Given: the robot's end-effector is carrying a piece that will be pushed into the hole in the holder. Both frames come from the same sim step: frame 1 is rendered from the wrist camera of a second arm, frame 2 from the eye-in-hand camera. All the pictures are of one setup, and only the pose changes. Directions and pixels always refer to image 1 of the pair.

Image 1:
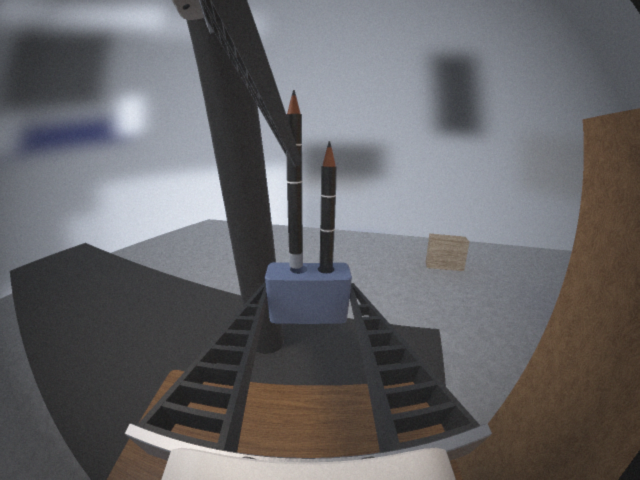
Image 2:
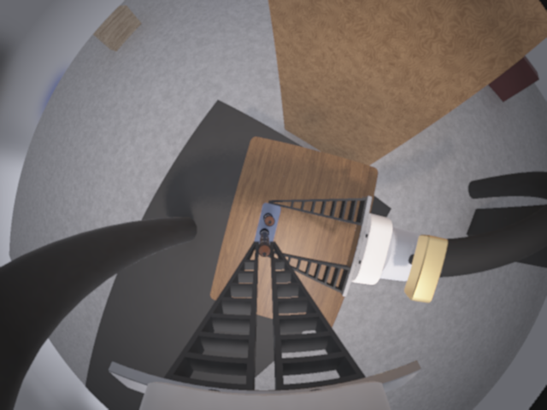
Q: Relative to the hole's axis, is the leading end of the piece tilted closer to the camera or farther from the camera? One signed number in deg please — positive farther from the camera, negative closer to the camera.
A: 0
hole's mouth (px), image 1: (298, 269)
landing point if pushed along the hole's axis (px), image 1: (296, 269)

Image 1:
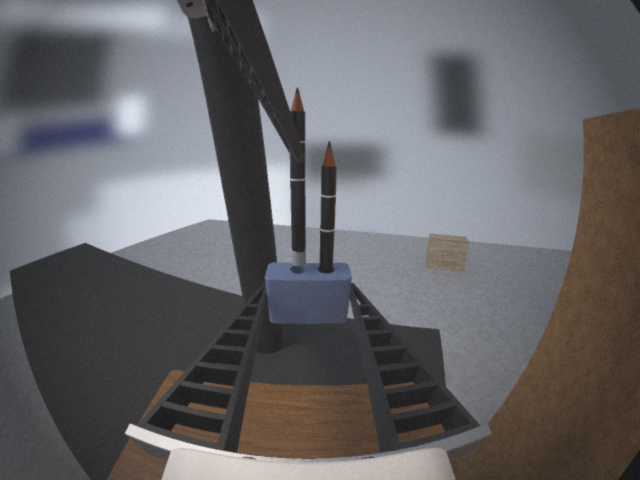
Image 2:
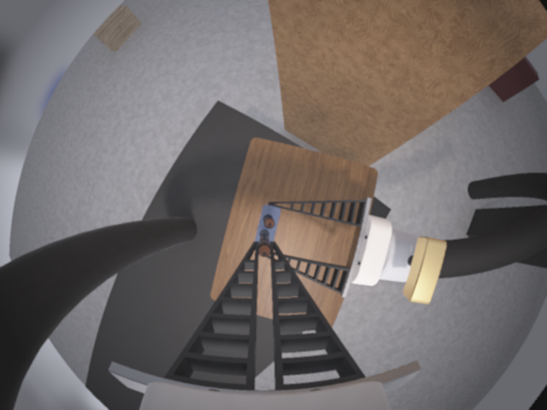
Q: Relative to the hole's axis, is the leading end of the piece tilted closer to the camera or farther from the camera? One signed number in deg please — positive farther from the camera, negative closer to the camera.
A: 0
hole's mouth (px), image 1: (298, 269)
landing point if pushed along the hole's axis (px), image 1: (299, 269)

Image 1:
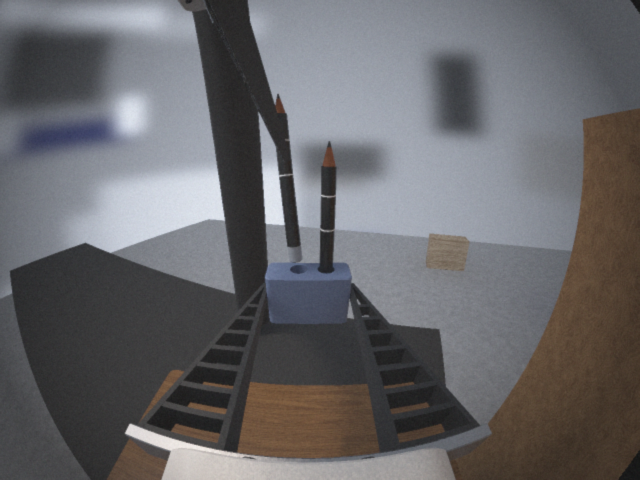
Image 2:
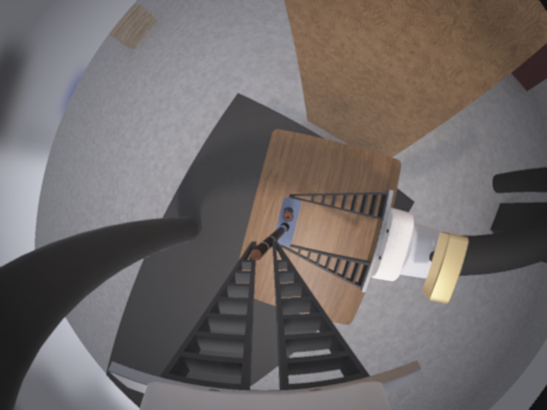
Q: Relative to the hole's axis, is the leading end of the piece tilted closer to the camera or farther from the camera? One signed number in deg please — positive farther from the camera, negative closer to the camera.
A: -9
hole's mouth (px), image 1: (298, 269)
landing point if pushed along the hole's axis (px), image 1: (296, 268)

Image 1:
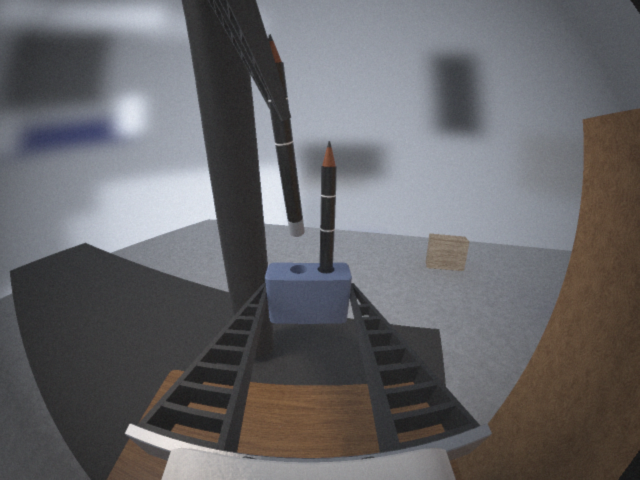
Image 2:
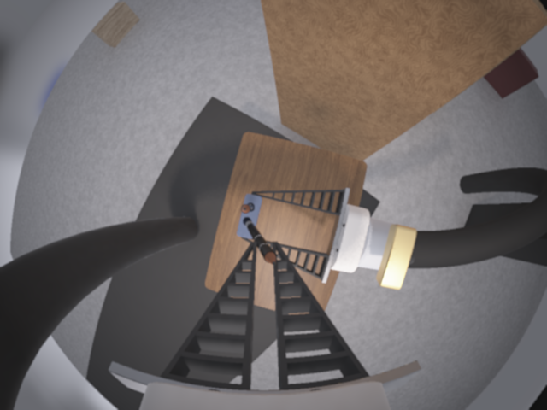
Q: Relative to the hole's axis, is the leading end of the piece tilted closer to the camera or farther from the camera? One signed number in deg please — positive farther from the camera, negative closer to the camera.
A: 14
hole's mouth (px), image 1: (298, 269)
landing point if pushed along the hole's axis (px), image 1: (298, 273)

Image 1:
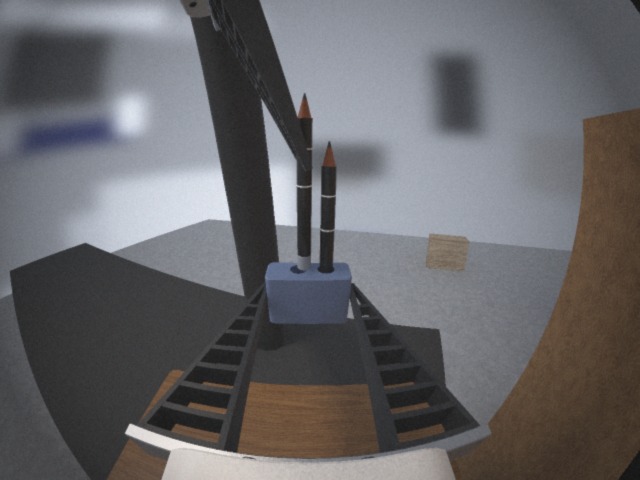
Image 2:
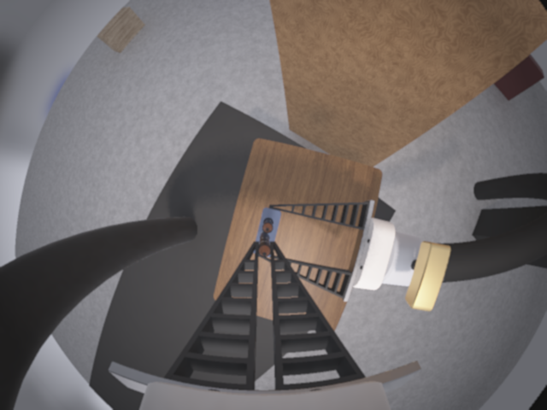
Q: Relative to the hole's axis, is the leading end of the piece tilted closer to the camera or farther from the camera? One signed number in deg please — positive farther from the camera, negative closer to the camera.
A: 2
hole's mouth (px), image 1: (298, 269)
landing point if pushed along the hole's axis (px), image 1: (304, 268)

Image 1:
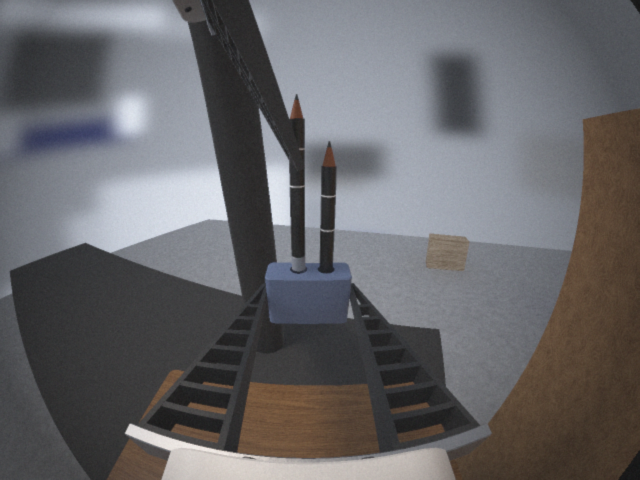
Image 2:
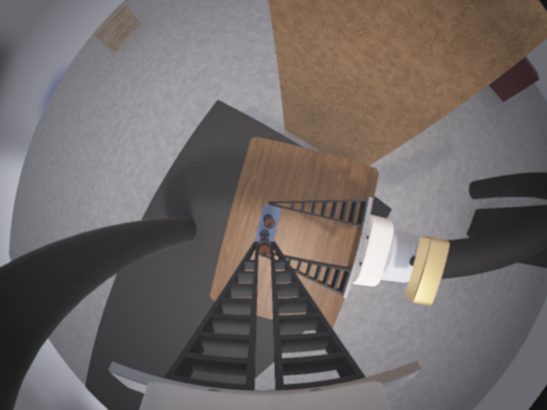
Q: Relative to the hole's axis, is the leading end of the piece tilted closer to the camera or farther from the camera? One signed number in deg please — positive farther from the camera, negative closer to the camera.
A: 0
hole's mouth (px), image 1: (298, 269)
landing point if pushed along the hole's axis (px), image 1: (298, 269)
